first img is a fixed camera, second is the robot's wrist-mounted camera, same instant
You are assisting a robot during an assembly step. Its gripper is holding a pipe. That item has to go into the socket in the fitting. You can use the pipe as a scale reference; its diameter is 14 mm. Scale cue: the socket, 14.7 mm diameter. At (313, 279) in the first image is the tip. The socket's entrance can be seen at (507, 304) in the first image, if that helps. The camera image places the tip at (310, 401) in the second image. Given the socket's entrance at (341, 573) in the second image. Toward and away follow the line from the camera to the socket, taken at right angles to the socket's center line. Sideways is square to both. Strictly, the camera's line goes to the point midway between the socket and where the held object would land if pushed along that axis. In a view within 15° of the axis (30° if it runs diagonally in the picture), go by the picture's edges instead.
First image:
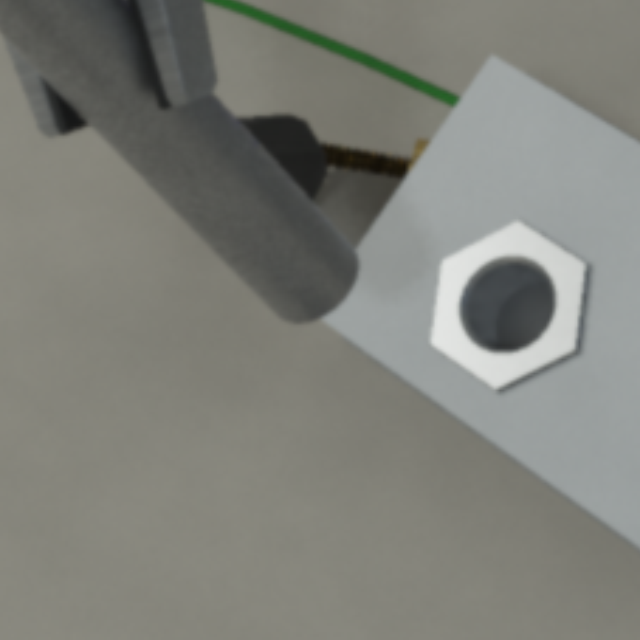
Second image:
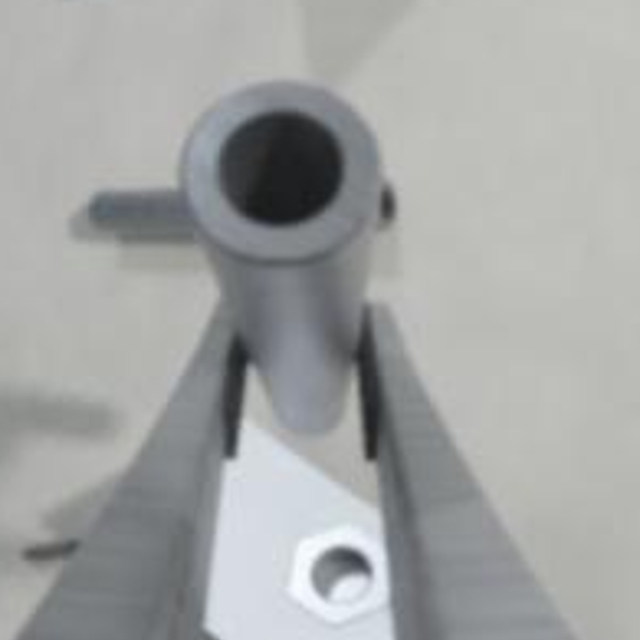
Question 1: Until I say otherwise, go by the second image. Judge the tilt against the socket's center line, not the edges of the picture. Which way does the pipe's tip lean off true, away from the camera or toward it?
Away
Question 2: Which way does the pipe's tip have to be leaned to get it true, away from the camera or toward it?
Toward
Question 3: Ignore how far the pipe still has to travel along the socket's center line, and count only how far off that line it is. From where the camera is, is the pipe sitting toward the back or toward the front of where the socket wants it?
back
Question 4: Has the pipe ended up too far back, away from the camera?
Yes
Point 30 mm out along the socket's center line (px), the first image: (434, 257)
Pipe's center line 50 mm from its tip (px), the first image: (115, 70)
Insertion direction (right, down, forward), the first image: [0.57, 0.21, 0.79]
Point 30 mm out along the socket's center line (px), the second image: (330, 541)
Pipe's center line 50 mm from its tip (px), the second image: (302, 343)
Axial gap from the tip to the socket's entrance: 73 mm
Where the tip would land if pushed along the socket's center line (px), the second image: (341, 521)
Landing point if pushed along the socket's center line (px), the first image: (508, 391)
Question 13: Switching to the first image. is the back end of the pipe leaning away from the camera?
yes
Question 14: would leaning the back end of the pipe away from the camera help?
no
